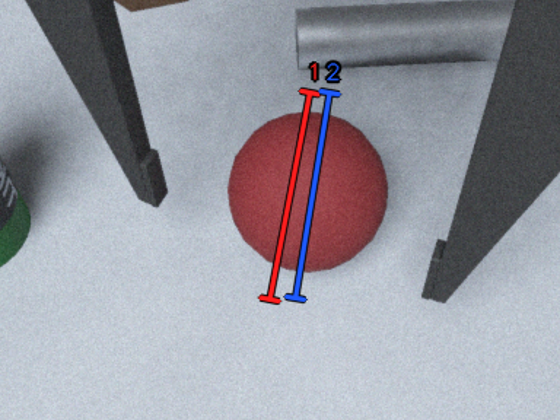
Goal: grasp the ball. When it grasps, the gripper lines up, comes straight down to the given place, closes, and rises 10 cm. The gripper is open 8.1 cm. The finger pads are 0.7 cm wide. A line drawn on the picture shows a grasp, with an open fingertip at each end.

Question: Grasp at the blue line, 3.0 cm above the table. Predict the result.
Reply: It's held firmly, and lifts cleanly.
